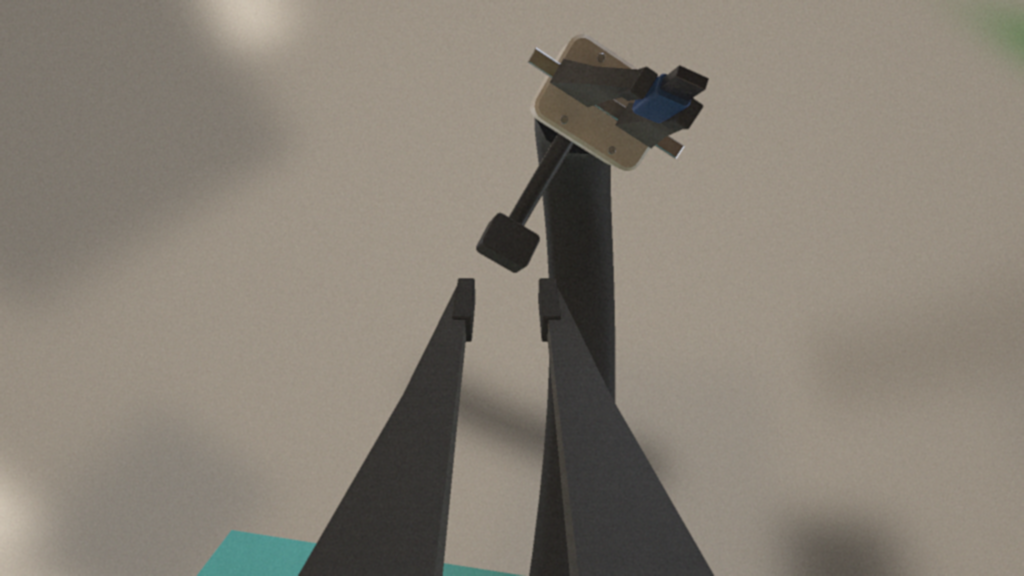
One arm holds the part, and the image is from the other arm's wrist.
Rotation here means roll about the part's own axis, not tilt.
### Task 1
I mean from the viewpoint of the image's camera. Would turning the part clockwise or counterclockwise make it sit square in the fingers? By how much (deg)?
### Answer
11 degrees clockwise

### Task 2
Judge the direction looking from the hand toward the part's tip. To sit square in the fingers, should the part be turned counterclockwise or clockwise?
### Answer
counterclockwise
